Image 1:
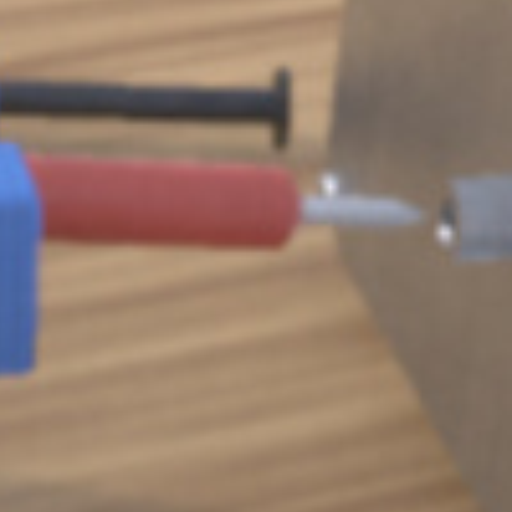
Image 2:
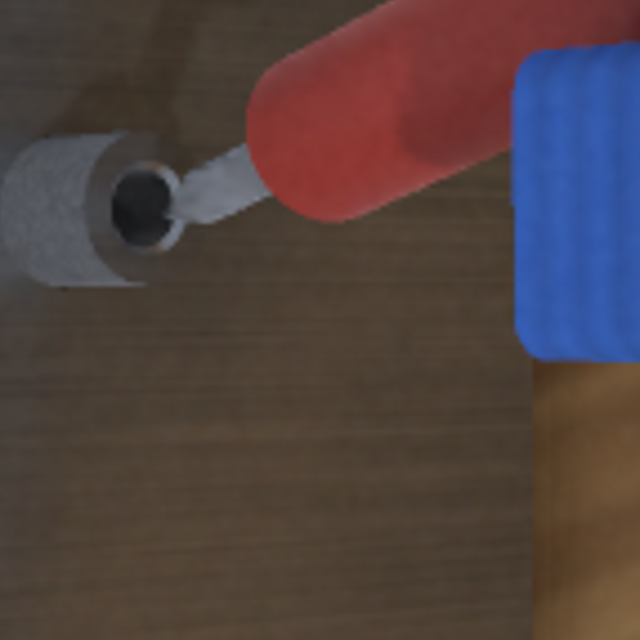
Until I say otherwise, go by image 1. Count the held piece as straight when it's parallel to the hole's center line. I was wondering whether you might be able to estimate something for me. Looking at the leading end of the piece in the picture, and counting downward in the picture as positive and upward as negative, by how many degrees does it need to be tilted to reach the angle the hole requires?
-3.6°
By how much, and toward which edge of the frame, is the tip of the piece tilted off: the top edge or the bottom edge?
3.6° toward the bottom edge
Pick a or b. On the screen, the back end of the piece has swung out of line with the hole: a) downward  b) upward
b
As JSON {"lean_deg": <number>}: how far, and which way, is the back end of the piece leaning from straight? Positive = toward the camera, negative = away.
{"lean_deg": 14.4}
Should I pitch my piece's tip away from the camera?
No.
